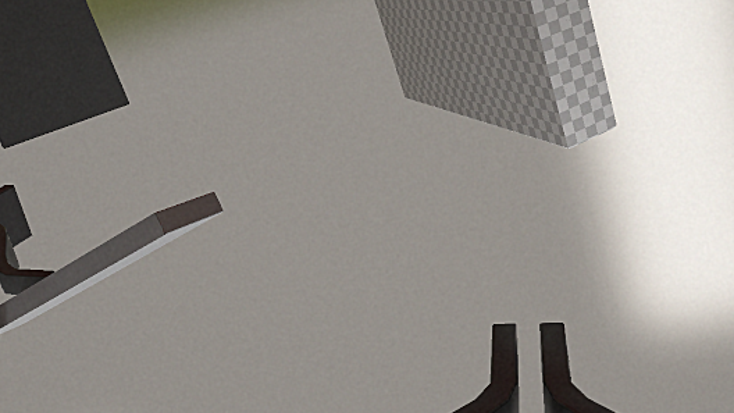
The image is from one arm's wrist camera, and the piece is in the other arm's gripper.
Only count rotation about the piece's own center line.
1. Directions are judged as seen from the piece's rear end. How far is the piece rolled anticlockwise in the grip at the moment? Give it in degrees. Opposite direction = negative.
13
